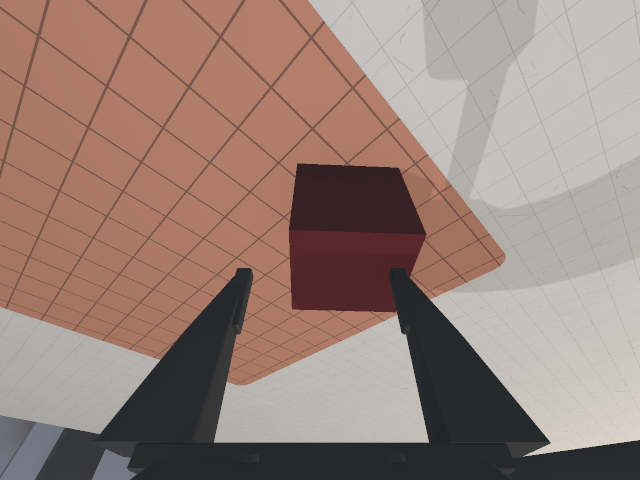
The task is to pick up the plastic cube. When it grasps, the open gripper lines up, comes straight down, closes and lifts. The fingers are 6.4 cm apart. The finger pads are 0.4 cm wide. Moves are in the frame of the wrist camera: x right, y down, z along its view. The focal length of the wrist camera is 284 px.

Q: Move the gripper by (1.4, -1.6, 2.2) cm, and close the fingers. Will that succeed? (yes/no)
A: yes

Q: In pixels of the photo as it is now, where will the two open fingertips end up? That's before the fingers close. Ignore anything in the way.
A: (288, 239) and (405, 238)

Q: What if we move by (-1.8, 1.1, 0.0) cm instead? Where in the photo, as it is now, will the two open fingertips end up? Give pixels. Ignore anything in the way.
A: (215, 295) and (351, 295)

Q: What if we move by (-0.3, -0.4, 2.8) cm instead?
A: (259, 260) and (372, 259)

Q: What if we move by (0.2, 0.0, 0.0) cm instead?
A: (257, 272) and (393, 272)
